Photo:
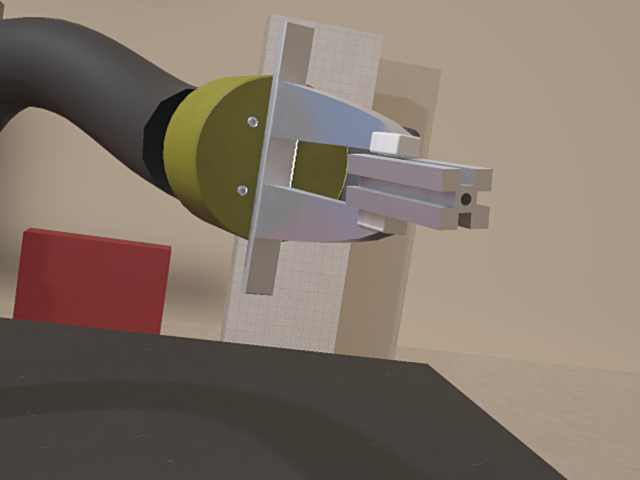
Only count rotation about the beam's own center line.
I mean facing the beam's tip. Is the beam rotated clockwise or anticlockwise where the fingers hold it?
Anticlockwise
